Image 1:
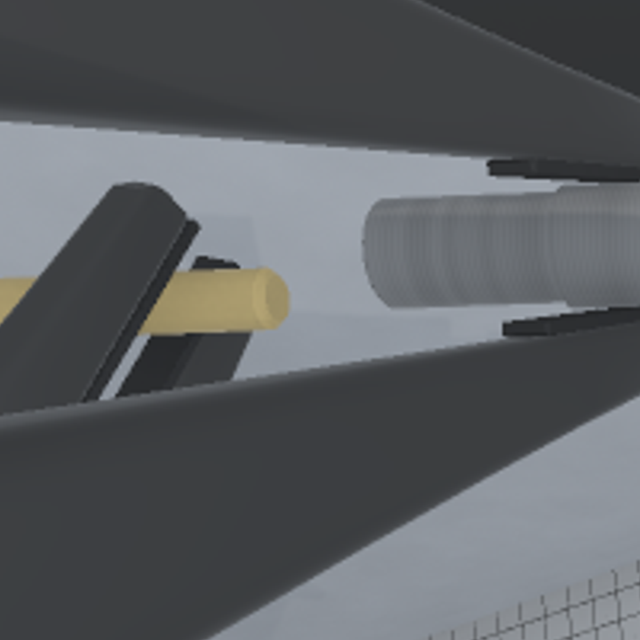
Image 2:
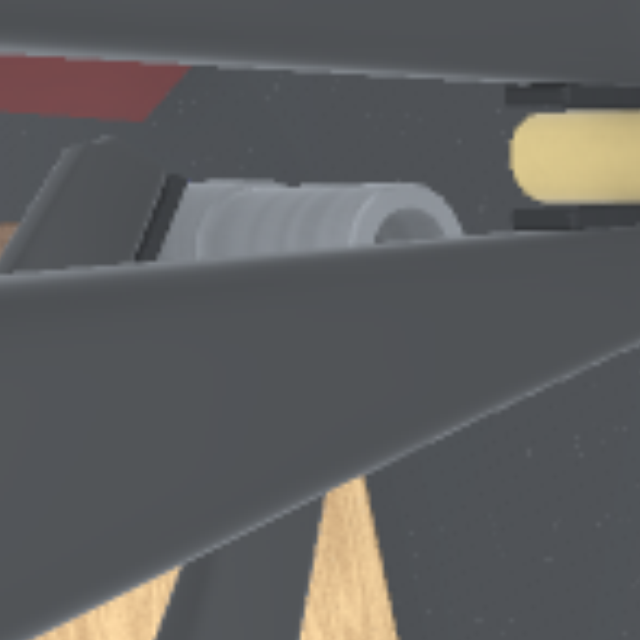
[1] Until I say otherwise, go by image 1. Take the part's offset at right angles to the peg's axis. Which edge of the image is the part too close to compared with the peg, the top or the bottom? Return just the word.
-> top
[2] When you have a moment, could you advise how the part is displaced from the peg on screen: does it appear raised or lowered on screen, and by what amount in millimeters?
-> Raised, 3.8 mm
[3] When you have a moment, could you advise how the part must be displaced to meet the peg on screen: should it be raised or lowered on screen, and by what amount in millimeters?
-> Lowered, 3.8 mm
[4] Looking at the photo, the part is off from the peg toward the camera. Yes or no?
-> Yes
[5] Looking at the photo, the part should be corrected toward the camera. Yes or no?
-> No
